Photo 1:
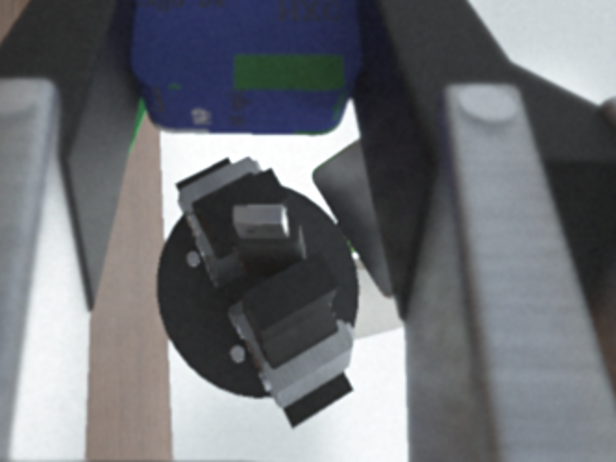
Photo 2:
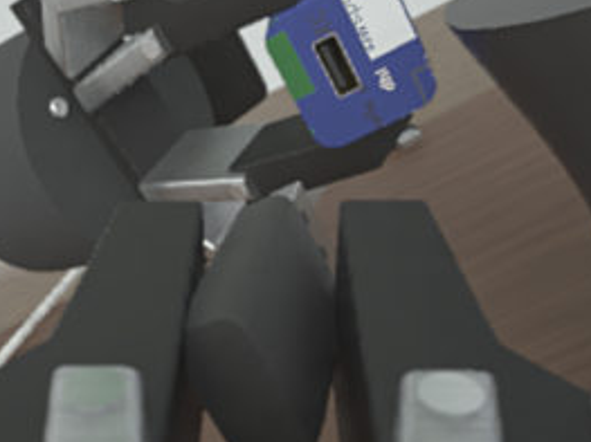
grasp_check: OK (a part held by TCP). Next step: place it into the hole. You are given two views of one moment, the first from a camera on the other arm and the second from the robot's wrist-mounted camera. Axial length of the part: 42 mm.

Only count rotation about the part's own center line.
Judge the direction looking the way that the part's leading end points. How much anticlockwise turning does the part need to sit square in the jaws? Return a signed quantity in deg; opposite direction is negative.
-28
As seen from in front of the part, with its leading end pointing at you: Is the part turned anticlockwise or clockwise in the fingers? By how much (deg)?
clockwise, 28°
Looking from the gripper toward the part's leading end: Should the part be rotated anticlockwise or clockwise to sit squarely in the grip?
clockwise
